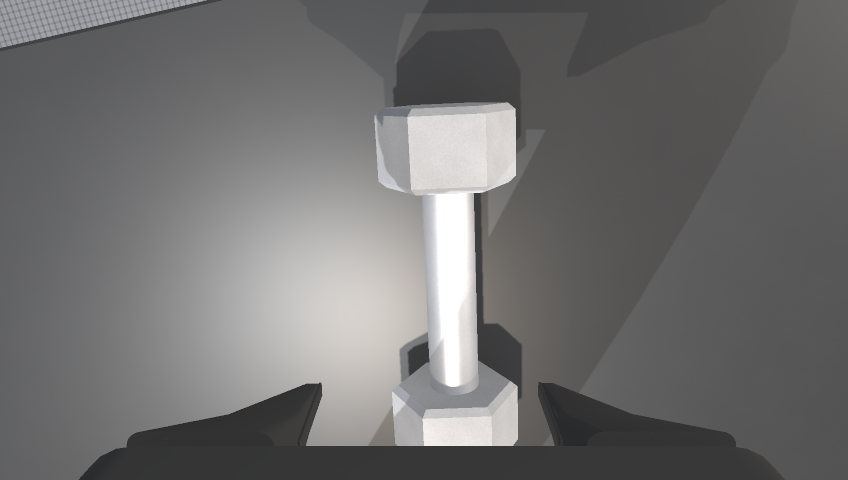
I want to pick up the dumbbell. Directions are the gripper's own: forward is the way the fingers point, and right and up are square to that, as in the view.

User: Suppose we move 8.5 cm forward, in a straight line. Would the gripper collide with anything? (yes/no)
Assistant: no
